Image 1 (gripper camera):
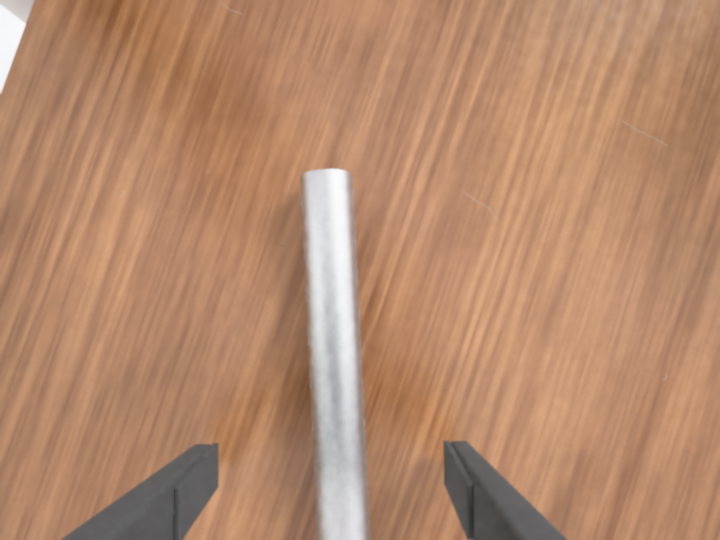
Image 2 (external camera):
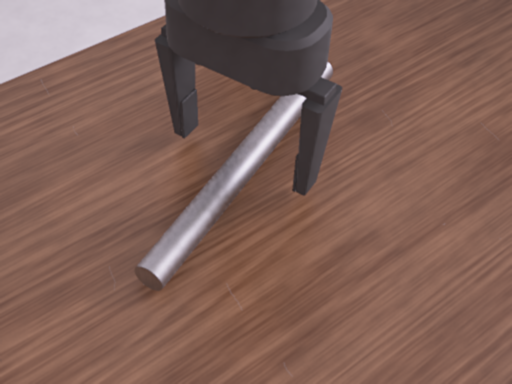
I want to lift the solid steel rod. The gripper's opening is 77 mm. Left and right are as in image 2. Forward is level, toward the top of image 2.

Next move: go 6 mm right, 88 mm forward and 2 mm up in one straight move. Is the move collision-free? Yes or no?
No
